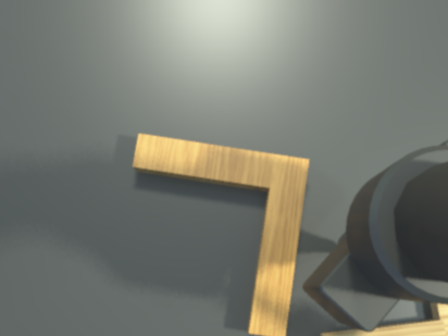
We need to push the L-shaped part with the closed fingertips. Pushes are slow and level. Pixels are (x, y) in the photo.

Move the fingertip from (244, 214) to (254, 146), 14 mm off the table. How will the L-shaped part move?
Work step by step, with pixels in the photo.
In the photo, it goes mostly up.
The center of mass is at (245, 208).
The push's line passes through the center of mass.
Pushing up, through the center of mass, slides it with almost no turn.
Answer: It slides along with almost no turn.
